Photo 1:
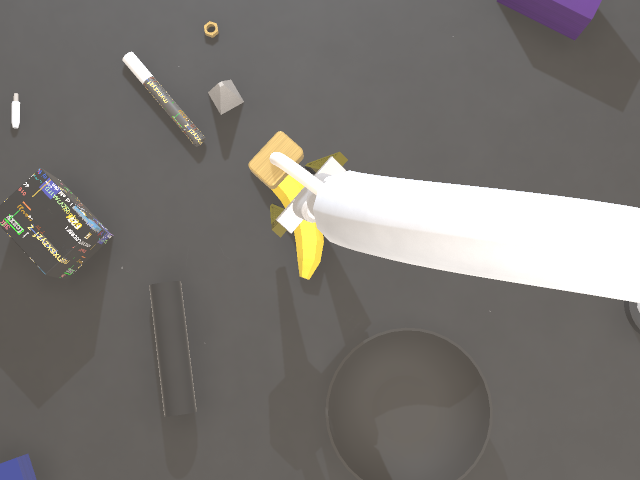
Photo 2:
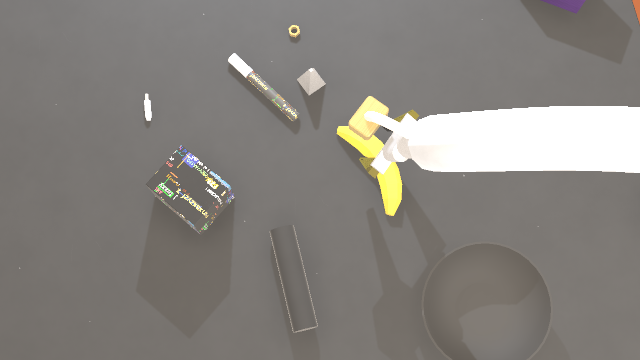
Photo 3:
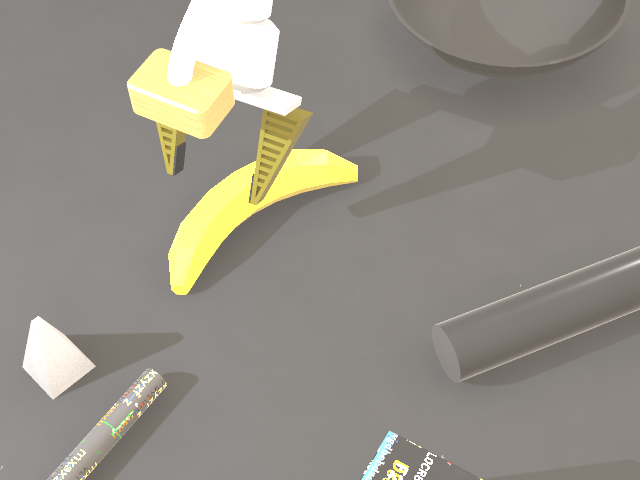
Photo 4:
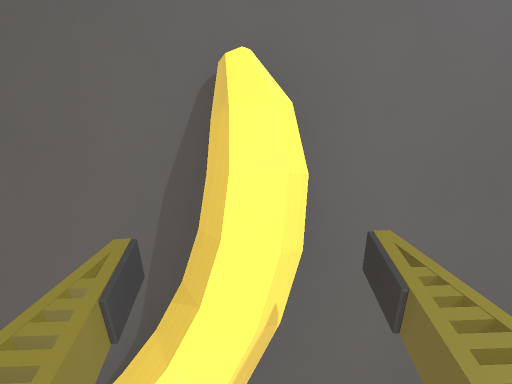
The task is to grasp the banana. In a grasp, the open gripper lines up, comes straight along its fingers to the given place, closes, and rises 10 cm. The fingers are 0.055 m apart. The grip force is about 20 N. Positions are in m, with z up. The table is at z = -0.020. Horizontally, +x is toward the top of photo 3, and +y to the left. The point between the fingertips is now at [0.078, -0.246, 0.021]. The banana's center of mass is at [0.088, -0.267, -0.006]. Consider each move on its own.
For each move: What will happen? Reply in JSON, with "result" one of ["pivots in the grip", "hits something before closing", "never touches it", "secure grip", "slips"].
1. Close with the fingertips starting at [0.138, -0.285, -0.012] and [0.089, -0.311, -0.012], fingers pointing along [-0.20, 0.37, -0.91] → {"result": "secure grip"}
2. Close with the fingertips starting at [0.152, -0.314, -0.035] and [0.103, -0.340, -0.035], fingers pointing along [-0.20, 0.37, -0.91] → {"result": "hits something before closing"}
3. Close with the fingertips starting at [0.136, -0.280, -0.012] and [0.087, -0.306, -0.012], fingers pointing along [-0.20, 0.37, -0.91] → {"result": "secure grip"}
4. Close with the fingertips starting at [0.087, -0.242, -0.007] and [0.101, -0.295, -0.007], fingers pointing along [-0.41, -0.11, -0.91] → {"result": "hits something before closing"}
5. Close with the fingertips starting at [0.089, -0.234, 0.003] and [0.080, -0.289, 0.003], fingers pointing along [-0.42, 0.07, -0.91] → {"result": "slips"}
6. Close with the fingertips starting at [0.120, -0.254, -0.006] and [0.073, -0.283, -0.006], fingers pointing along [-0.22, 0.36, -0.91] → {"result": "secure grip"}
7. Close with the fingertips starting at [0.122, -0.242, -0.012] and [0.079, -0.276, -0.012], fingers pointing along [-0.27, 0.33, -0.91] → {"result": "secure grip"}
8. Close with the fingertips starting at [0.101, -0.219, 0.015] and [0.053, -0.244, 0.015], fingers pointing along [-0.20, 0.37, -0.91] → {"result": "never touches it"}
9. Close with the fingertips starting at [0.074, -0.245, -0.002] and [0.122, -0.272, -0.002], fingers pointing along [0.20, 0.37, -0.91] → {"result": "hits something before closing"}
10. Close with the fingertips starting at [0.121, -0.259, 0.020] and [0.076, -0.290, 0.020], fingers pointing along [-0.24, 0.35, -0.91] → {"result": "never touches it"}
